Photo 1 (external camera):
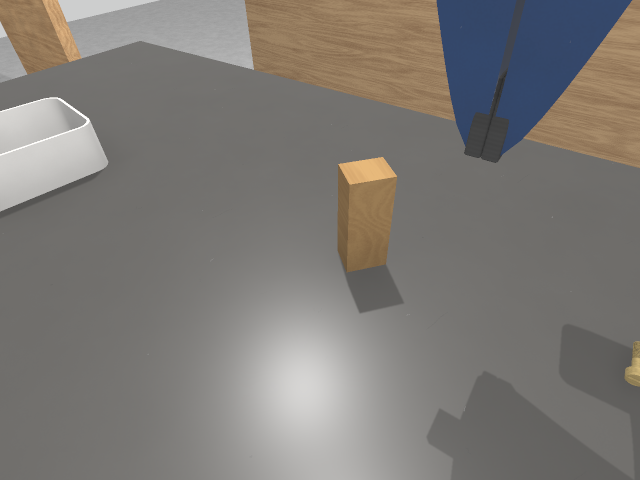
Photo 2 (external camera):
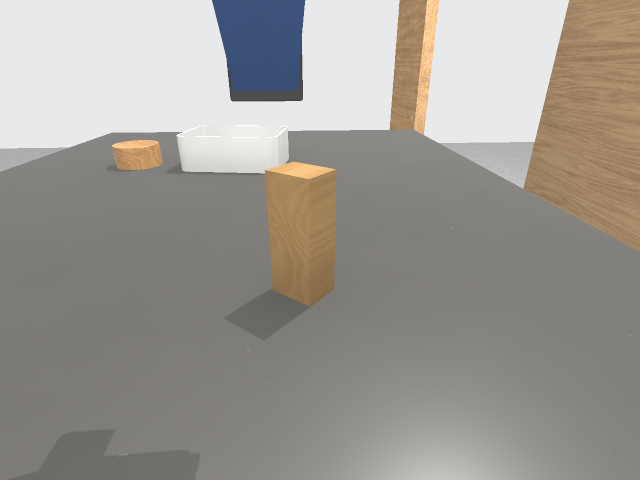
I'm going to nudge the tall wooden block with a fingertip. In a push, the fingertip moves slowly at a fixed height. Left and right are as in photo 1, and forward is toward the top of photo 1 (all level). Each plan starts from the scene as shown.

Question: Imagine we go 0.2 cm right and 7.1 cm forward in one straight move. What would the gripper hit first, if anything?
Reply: Nothing

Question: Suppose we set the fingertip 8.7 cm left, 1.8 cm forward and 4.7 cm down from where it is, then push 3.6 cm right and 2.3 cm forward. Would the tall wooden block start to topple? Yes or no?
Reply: Yes

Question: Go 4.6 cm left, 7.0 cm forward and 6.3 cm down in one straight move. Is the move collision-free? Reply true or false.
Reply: false

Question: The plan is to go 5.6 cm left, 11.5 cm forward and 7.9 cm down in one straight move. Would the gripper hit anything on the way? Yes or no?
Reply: Yes
